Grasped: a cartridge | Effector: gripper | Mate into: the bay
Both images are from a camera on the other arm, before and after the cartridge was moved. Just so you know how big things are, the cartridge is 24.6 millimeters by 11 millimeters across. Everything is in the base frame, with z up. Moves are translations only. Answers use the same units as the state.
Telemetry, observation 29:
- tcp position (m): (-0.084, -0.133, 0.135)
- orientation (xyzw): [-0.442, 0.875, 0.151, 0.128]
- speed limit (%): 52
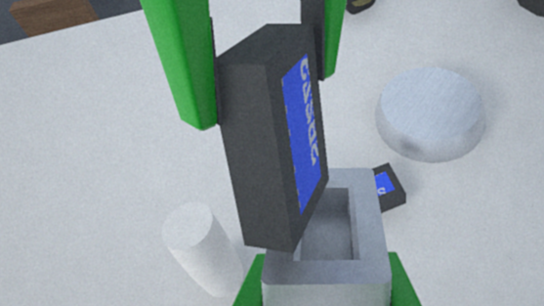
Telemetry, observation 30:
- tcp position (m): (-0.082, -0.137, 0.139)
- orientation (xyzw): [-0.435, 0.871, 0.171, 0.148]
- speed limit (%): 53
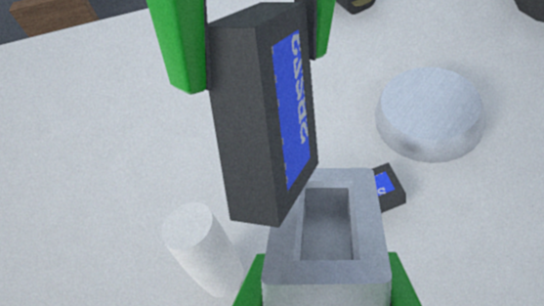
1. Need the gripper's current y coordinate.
-0.137 m
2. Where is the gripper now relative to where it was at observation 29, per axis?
(0.002, -0.004, 0.004)
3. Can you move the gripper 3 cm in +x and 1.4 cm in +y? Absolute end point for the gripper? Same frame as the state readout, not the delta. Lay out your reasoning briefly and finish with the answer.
Now at (-0.082, -0.137, 0.139)
Move by (0.030, 0.014, 0.000)
x: -0.082 + 0.030 = -0.052
y: -0.137 + 0.014 = -0.123
z: 0.139 + 0.000 = 0.139
Answer: (-0.052, -0.123, 0.139)
